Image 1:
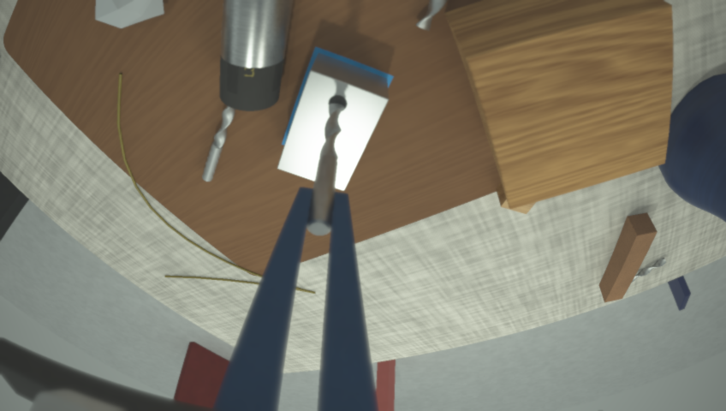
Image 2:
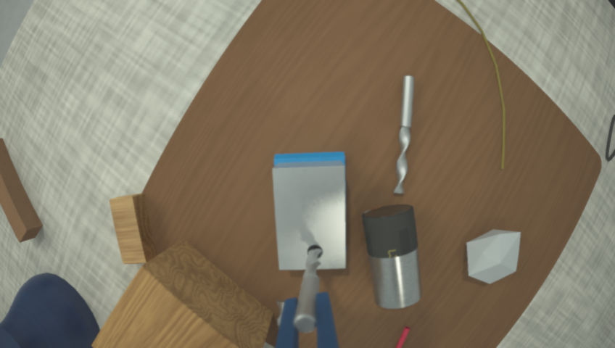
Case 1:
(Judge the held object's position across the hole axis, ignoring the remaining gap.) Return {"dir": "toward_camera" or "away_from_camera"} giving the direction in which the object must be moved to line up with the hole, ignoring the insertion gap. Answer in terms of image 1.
{"dir": "toward_camera"}
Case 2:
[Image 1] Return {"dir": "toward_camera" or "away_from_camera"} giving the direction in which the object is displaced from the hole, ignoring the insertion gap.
{"dir": "away_from_camera"}
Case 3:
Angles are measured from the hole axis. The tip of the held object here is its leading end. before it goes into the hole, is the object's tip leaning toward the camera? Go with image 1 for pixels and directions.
yes
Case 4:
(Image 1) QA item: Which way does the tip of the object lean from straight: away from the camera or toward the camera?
The tip leans 3.9° toward the camera.
